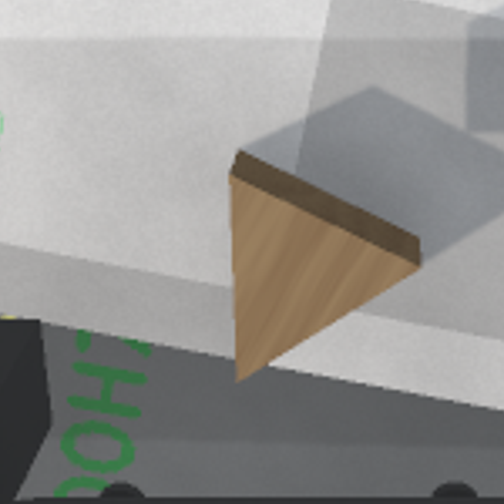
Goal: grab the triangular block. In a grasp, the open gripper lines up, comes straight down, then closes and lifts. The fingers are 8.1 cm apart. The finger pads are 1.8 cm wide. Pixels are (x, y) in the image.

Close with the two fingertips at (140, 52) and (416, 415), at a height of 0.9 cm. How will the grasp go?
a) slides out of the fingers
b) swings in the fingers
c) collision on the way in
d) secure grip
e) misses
d
